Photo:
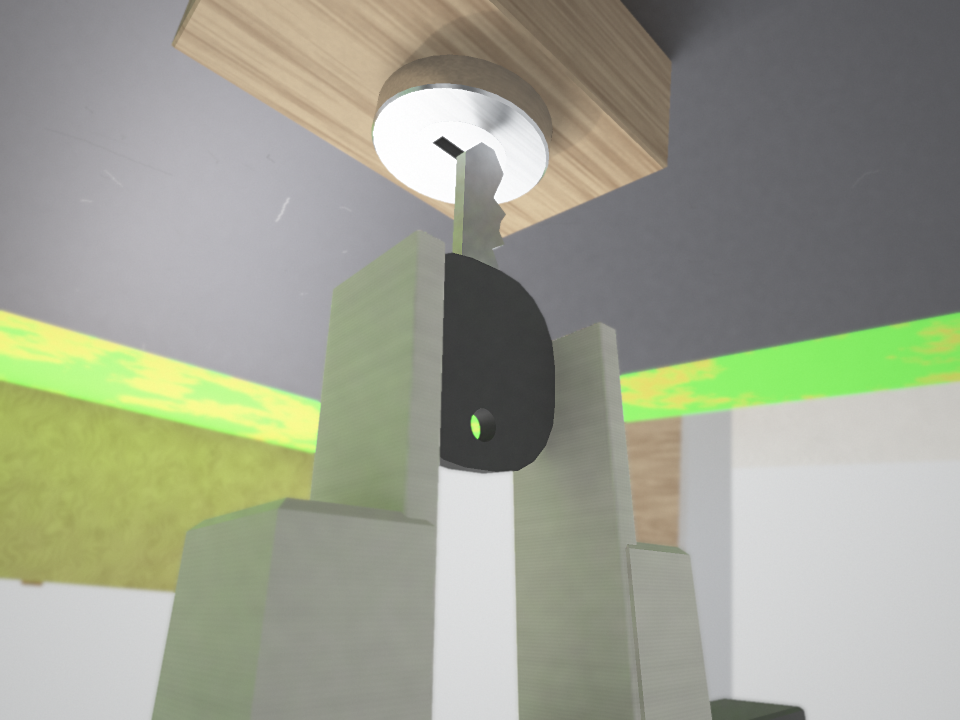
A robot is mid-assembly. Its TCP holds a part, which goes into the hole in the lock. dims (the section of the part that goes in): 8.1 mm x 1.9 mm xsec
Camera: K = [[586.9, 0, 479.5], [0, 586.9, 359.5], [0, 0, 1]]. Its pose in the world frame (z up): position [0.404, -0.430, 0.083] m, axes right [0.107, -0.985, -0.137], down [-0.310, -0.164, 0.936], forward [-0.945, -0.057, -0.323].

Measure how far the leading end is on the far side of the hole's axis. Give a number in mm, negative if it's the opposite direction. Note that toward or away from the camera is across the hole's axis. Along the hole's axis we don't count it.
-4.7
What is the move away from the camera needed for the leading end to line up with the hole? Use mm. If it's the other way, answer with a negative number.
4.7
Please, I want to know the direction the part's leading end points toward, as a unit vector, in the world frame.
[0.01, 0.11, -0.99]
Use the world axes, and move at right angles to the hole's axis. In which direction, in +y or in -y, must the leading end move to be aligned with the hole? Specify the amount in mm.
+y, 3.3 mm
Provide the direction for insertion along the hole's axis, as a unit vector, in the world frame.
[0.00, 0.00, -1.00]
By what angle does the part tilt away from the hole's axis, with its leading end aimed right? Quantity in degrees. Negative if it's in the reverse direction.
-7
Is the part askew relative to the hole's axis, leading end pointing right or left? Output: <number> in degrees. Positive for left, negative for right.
7
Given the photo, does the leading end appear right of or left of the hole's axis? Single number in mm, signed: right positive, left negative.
3.2
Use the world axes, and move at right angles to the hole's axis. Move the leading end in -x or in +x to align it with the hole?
-x
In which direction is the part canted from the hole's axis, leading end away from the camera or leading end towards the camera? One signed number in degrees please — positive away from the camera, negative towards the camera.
-1
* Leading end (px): (483, 148)
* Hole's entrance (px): (459, 154)
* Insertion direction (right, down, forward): [0.14, -0.94, 0.32]
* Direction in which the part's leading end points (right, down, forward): [0.03, -0.95, 0.30]
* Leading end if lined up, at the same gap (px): (457, 165)
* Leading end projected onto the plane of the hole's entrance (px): (485, 138)
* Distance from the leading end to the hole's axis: 5.7 mm
